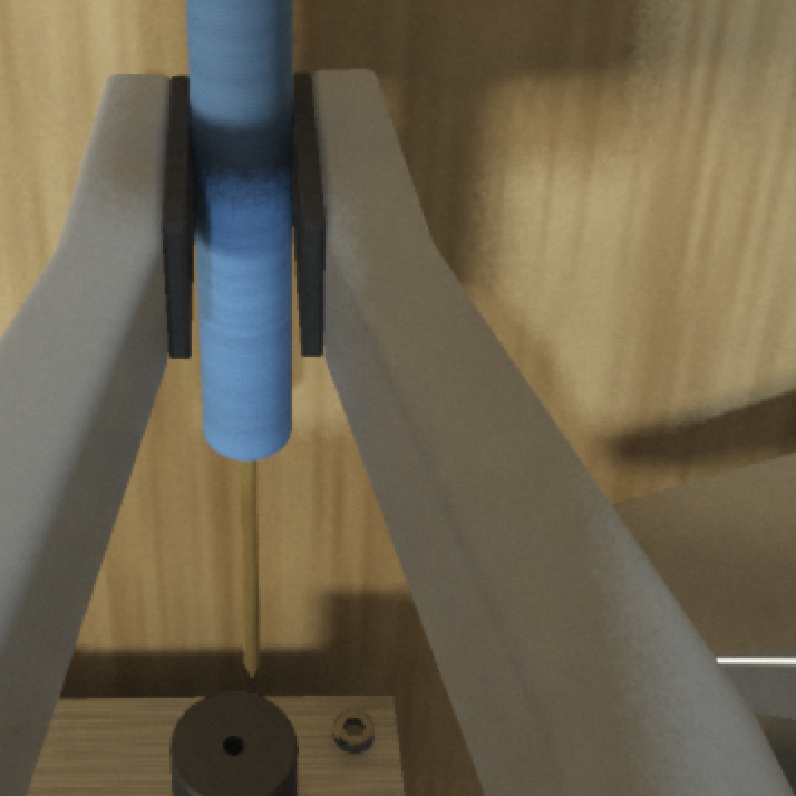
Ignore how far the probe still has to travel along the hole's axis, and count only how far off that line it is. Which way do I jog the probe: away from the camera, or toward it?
toward
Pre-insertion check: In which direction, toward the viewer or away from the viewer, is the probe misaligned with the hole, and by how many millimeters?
Away from the viewer, 2 mm
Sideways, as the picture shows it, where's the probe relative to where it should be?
Too far right
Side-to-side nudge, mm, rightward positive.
-2 mm
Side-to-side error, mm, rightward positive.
2 mm
